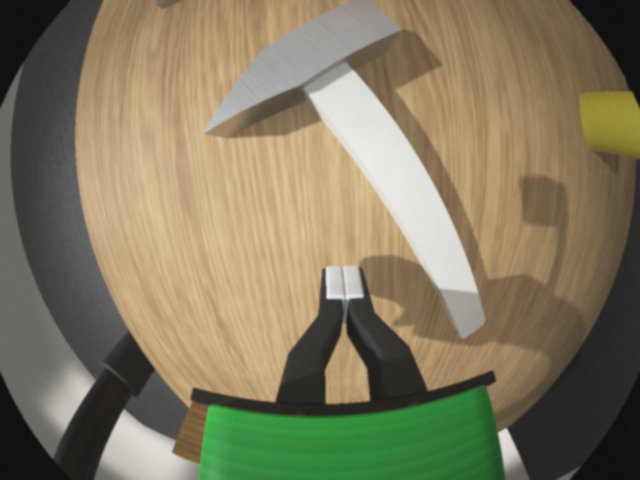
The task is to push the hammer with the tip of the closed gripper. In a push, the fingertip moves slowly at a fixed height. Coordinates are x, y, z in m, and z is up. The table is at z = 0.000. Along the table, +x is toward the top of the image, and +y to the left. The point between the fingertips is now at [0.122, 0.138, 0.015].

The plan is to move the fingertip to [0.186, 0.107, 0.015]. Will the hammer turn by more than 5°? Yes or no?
Yes

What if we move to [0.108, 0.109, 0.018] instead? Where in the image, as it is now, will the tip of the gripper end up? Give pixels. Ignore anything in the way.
[389, 304]

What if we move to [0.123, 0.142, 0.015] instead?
[335, 281]

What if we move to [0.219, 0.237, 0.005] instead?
[174, 120]
